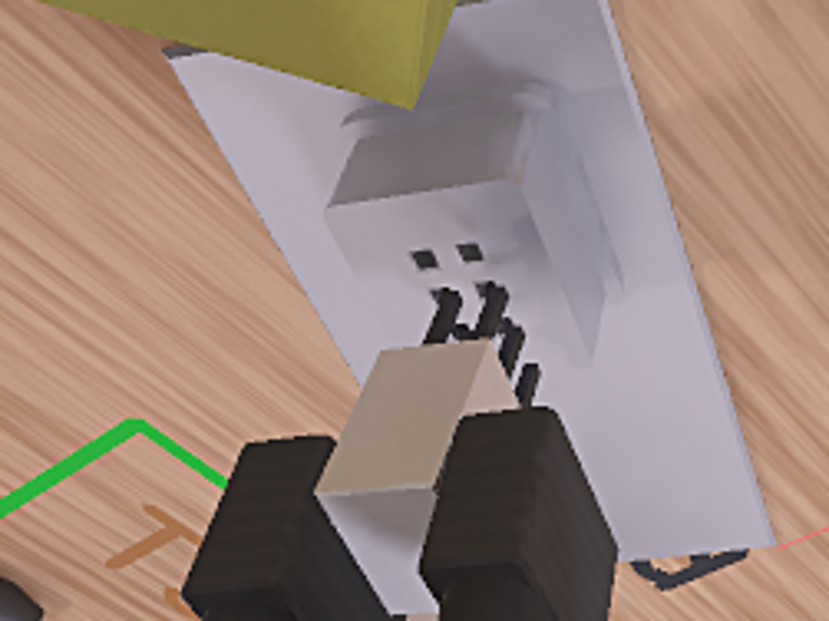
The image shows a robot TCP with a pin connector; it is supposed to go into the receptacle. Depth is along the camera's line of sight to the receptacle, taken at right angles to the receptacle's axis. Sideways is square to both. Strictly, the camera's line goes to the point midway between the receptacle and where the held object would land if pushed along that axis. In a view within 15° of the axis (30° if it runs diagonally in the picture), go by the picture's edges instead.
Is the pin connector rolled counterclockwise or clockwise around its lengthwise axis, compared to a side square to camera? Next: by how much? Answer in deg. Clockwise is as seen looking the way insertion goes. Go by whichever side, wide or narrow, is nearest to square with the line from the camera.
36° counterclockwise

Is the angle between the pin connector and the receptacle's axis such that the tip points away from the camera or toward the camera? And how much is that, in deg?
1° away

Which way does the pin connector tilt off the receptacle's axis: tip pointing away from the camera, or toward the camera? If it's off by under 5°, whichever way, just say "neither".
neither

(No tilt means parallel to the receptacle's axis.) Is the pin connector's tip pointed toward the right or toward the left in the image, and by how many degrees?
Toward the right, 4°

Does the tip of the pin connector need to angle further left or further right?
Further left

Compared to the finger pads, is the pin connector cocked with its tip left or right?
Right
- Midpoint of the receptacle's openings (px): [464, 295]
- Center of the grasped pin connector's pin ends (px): [494, 333]
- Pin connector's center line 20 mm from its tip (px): [444, 465]
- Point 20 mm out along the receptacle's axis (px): [424, 425]
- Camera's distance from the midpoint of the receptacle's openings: 14.8 cm
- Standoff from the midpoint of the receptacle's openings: 6.0 mm
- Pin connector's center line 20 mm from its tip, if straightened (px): [456, 472]
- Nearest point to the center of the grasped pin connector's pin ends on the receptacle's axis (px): [453, 331]
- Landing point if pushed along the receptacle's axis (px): [504, 297]
